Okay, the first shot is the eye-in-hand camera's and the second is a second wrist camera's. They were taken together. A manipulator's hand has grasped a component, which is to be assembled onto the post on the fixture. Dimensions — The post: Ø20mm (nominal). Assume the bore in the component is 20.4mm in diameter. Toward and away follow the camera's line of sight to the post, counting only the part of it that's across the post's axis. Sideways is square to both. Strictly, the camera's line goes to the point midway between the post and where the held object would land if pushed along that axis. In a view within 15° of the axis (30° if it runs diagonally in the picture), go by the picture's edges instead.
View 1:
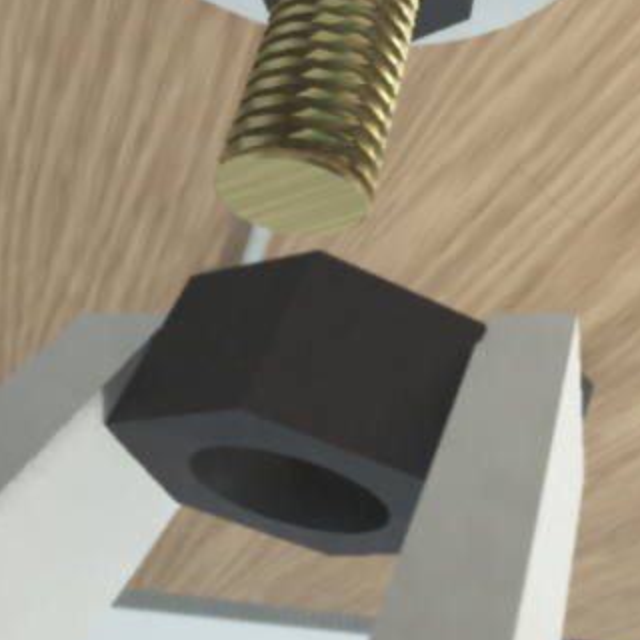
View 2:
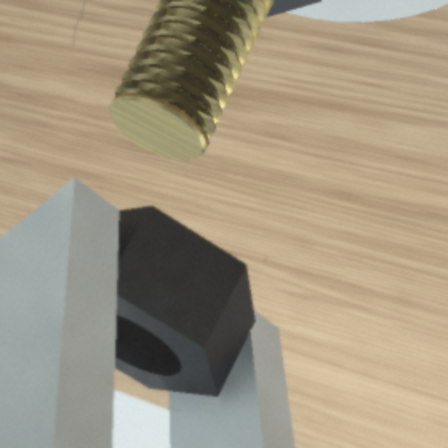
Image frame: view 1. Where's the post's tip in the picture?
[292, 199]
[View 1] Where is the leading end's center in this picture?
[355, 341]
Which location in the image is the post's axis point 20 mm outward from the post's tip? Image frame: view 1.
[249, 346]
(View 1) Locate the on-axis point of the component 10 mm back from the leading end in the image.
[318, 426]
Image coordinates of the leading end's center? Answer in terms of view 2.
[171, 267]
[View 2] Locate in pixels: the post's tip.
[156, 131]
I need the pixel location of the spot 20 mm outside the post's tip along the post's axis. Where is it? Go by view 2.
[111, 226]
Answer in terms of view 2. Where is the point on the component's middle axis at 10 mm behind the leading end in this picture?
[147, 311]
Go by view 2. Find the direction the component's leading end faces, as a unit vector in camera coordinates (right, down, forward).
[0.44, -0.82, 0.37]
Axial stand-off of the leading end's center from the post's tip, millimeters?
21 mm
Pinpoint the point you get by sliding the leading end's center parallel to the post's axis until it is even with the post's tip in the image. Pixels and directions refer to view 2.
[214, 170]
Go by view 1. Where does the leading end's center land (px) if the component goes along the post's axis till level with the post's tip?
[389, 185]
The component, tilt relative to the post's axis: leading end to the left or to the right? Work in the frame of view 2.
right
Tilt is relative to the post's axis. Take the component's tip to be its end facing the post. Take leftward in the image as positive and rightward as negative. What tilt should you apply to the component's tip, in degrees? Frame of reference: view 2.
5.2°
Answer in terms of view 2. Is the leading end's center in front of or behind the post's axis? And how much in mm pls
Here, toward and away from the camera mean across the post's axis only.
4 mm behind
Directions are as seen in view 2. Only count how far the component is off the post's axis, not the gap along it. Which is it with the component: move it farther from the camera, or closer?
Move it closer to the camera, 4 mm.
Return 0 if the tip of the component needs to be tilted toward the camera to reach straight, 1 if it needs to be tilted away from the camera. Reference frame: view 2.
0
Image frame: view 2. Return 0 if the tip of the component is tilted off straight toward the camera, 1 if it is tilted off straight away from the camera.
1
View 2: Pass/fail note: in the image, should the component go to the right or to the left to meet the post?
To the left
